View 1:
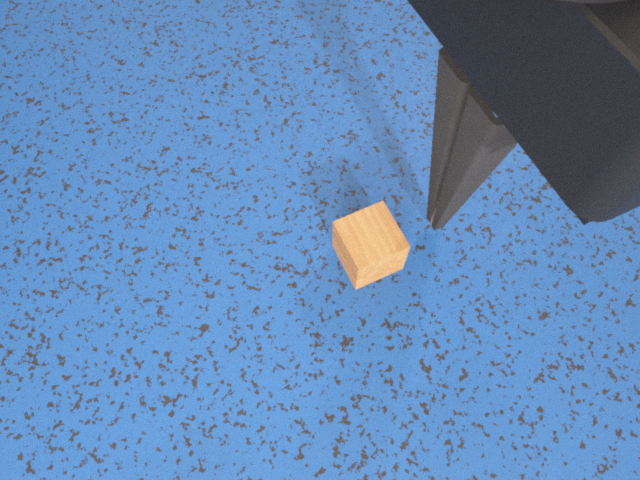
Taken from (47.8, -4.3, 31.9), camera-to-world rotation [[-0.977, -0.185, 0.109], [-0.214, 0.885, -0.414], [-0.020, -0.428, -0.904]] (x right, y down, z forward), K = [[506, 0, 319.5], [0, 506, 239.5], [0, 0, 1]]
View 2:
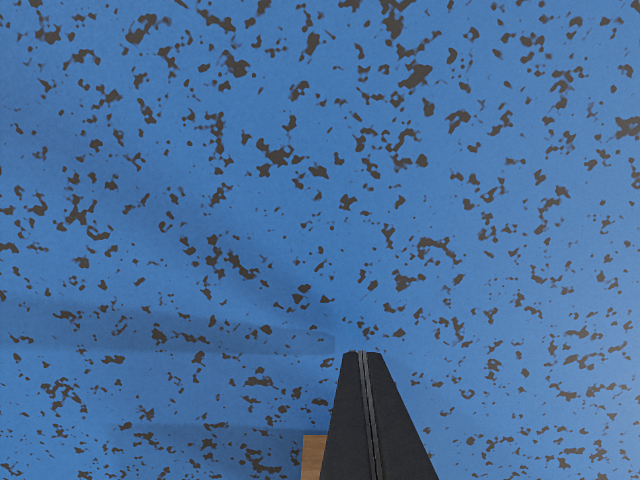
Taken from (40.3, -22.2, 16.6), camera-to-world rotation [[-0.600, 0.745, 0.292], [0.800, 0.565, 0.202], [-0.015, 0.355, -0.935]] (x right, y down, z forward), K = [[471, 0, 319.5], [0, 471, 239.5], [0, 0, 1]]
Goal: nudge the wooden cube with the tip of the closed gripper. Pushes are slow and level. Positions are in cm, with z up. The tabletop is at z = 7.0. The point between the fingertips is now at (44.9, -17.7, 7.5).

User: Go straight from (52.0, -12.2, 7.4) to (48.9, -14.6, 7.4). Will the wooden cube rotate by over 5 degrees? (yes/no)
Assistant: no
